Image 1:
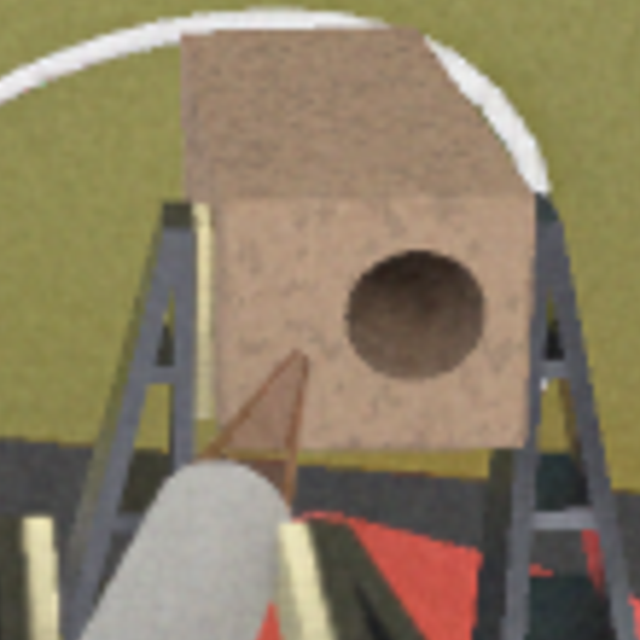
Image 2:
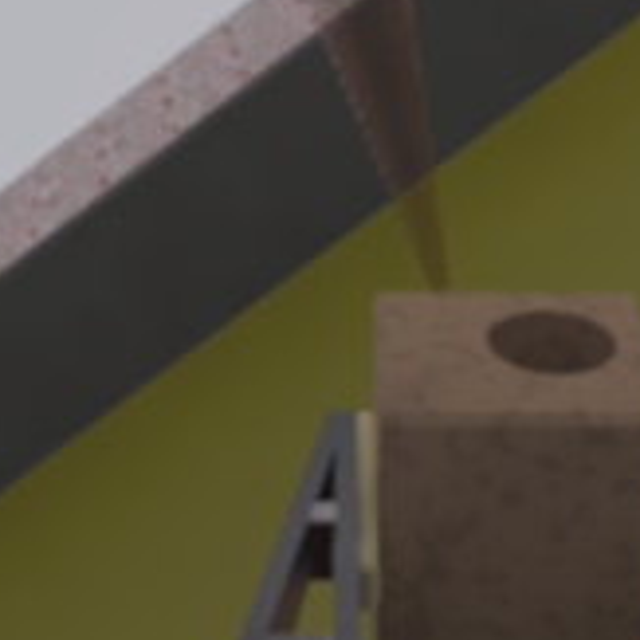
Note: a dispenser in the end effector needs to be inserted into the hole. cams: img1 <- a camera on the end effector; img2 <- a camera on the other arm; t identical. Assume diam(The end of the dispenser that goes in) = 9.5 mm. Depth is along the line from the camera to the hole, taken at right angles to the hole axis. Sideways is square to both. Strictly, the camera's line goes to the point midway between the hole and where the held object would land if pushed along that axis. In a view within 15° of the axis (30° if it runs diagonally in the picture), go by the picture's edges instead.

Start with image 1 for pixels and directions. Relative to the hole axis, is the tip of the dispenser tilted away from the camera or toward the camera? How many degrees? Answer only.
6 degrees away
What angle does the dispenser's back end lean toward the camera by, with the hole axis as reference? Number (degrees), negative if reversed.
+6
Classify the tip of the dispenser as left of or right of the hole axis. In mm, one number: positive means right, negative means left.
-11.2
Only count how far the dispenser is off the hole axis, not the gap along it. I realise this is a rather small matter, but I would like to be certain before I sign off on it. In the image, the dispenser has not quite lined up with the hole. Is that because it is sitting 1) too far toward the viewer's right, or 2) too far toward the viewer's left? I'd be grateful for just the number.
2
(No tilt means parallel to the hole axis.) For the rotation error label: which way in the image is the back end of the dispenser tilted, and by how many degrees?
Left, 14°
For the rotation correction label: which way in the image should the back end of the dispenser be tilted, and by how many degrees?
Right, 14°
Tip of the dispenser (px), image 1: (298, 359)
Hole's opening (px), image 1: (415, 316)
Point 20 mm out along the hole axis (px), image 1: (454, 403)
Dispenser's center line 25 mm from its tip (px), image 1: (247, 472)
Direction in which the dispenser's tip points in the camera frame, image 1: [0.34, -0.28, 0.90]
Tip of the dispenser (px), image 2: (440, 287)
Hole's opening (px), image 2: (551, 341)
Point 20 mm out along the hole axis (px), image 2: (564, 155)
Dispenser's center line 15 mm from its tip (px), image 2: (401, 147)
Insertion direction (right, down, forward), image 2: [0.00, 0.91, 0.41]
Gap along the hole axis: 6.8 mm
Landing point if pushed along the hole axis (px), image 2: (438, 348)
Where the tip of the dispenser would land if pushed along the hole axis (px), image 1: (290, 331)
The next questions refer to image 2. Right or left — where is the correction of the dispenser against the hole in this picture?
Right
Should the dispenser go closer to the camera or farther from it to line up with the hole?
Farther
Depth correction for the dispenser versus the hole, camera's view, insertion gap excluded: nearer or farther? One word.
farther
